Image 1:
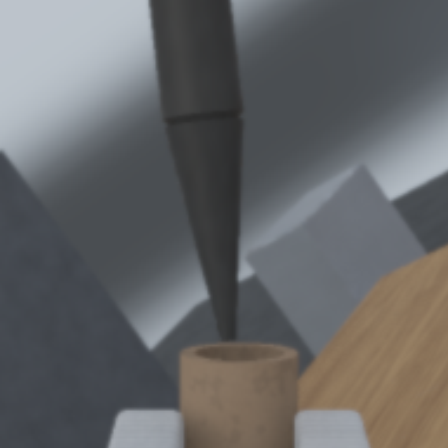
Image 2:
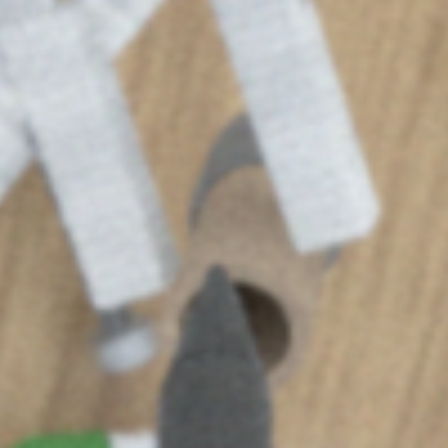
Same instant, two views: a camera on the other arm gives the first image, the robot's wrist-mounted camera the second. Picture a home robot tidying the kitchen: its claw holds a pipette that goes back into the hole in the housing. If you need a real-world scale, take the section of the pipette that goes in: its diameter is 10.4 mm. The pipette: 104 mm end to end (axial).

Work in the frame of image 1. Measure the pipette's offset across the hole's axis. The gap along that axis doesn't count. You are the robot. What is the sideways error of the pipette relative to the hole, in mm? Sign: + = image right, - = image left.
-1.4 mm
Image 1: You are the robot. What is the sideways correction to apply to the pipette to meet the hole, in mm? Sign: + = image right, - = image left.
+1.4 mm
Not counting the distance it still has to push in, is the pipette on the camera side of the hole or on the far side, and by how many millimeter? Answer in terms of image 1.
On the camera side, 8.3 mm.
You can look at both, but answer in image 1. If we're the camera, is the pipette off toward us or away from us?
toward us
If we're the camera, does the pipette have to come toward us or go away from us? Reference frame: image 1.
away from us
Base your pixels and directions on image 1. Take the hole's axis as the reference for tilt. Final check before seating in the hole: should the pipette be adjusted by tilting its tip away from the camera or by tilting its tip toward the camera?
It should be adjusted by tilting its tip 3.2° away from the camera.
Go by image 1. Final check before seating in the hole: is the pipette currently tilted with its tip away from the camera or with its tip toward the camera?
It is tilted with its tip 3.2° toward the camera.
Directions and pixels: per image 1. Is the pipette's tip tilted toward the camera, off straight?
Yes.
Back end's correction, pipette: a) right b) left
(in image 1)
a
